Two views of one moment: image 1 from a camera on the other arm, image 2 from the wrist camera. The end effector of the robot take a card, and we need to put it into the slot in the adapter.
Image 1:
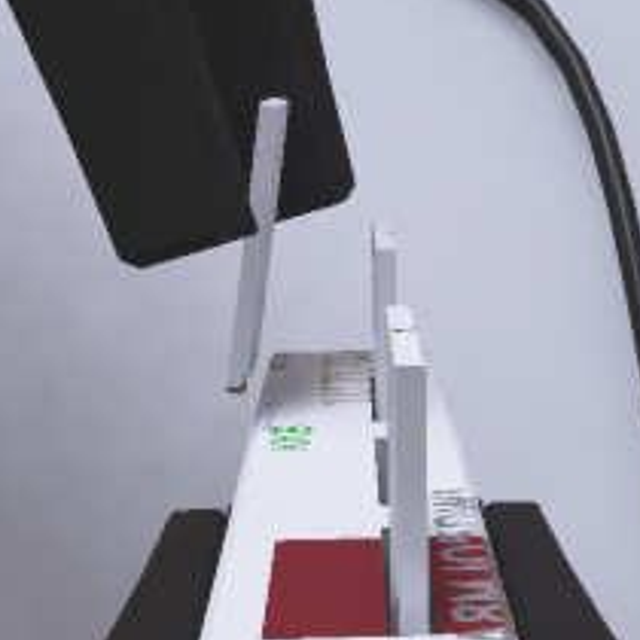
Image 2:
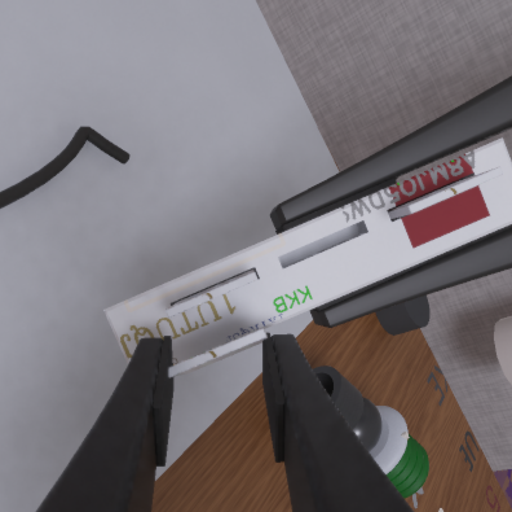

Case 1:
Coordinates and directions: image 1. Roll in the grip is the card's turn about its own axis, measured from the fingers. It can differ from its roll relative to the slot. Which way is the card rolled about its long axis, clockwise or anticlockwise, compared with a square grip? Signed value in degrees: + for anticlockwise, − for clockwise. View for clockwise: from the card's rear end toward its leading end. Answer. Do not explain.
21

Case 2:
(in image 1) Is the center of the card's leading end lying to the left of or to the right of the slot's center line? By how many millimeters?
16 mm left

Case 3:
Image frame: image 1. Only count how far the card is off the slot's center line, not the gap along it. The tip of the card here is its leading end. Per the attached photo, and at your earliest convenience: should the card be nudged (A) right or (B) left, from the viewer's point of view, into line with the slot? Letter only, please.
A

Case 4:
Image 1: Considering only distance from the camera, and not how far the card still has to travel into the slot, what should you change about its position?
Move it closer to the camera

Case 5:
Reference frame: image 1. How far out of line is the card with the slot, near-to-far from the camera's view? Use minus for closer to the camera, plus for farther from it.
+36 mm

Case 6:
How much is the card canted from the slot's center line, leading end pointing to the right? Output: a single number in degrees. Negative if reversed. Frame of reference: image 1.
-9
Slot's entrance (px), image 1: [394, 468]
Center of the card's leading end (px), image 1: [243, 373]
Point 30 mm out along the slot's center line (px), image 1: [388, 156]
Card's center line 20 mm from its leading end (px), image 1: [263, 205]
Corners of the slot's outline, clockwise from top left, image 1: [373, 437], [407, 436], [418, 504], [378, 505]
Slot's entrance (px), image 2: [323, 244]
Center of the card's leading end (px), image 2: [228, 352]
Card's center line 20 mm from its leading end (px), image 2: [220, 353]
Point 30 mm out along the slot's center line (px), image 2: [339, 241]
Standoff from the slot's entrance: 3 mm
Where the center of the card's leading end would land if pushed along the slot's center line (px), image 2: [228, 351]
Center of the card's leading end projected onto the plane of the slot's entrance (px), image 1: [244, 394]
